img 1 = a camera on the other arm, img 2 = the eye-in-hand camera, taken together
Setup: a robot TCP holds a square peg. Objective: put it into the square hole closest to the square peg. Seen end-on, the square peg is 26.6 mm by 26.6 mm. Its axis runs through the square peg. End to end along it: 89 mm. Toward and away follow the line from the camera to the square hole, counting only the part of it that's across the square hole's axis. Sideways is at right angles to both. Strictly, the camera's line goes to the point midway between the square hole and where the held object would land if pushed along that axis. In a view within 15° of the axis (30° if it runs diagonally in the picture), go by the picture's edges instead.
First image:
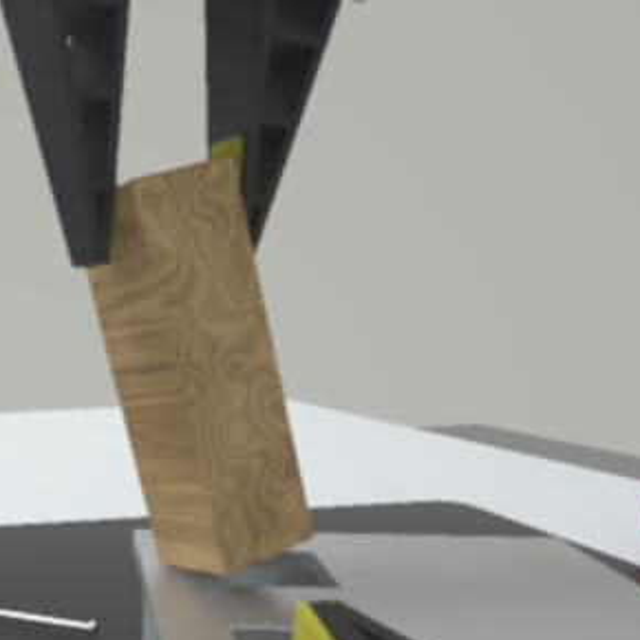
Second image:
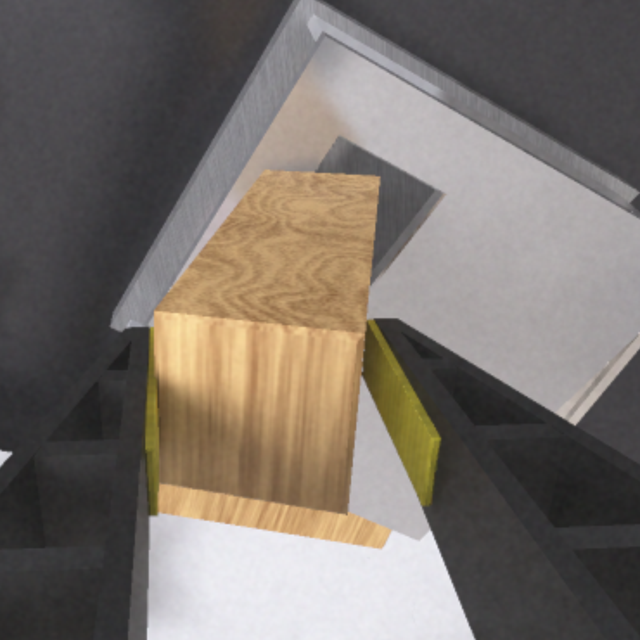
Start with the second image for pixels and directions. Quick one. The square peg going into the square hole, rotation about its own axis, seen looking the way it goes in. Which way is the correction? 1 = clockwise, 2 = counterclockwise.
1
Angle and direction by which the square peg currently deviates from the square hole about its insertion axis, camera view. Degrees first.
29° counterclockwise
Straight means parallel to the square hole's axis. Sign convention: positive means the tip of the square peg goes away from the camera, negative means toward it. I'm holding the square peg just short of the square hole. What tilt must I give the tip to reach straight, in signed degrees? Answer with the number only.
-14
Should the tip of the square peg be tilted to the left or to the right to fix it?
The tip should be tilted to the left.
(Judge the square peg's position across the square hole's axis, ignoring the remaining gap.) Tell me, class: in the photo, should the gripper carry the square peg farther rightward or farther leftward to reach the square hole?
It should carry it farther rightward.
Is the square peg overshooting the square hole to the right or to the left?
left
